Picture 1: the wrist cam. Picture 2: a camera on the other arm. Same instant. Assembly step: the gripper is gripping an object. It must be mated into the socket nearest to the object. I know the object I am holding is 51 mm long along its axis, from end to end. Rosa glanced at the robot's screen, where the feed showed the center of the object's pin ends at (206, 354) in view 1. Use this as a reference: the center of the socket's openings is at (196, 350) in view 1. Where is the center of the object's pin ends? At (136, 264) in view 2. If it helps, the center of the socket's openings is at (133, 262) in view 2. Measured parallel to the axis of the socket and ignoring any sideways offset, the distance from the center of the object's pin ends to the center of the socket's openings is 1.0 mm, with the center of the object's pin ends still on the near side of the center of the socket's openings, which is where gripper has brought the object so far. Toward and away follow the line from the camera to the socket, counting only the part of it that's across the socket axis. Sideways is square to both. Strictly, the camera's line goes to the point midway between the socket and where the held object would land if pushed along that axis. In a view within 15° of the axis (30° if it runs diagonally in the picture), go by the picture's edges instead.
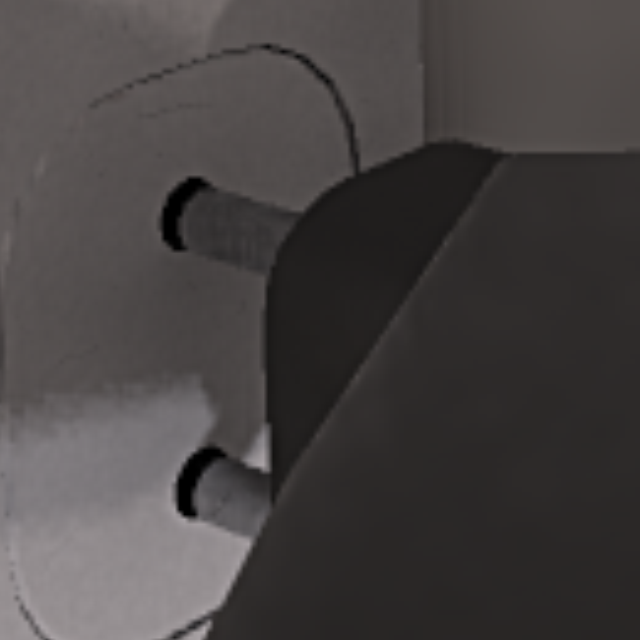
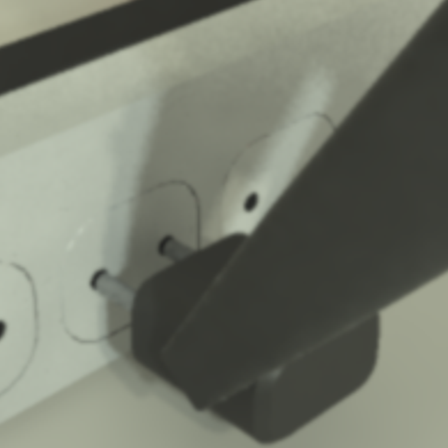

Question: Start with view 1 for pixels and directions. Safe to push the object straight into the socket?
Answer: Yes. It's lined up and straight, so guide it straight in.
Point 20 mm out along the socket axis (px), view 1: (418, 429)
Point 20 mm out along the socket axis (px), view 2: (200, 301)
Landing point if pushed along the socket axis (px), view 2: (133, 262)
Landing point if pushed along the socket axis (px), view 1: (195, 351)
